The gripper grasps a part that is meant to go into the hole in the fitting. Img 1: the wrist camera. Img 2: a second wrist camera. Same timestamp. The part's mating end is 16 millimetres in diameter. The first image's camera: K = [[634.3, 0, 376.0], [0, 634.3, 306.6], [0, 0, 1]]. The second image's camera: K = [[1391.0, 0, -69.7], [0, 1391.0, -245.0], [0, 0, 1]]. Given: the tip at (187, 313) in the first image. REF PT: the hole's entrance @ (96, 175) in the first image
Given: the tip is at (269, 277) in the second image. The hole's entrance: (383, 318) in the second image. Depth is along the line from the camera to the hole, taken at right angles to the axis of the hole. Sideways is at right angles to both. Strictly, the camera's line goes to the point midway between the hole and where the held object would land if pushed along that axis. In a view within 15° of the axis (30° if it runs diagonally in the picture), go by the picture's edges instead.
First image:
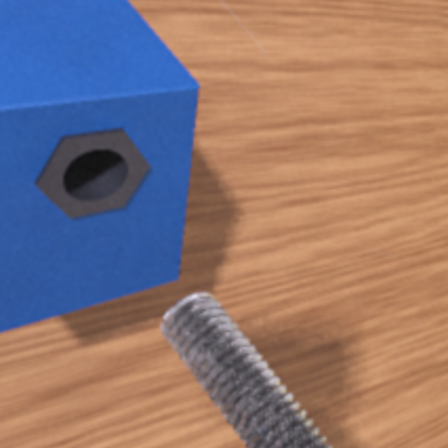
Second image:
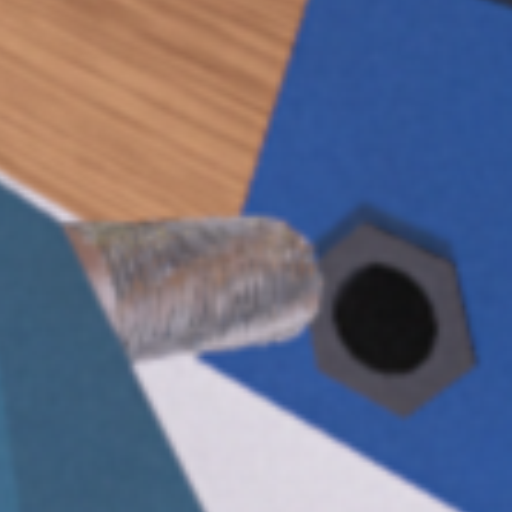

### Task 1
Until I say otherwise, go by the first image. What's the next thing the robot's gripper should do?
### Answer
Swing the part's tail end 3 deg to the left and 5 deg nearer to the camera, pivoting on its tip. Move the part 11.5 mm nearer to the camera. Then push it straight in.
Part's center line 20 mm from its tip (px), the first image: (232, 372)
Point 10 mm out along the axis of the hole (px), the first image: (112, 200)
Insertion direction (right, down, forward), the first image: [-0.59, -0.70, 0.39]
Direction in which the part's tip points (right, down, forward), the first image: [-0.63, -0.71, 0.31]
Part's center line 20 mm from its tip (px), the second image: (198, 284)
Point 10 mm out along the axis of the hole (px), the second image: (361, 328)
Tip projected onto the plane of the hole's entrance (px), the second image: (376, 242)
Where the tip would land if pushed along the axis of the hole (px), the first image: (113, 203)

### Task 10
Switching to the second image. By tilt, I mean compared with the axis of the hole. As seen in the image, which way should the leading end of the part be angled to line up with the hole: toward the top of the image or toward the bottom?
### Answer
top

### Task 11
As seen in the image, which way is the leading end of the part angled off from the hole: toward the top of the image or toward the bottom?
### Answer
bottom

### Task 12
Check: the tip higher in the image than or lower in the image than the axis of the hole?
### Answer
Higher
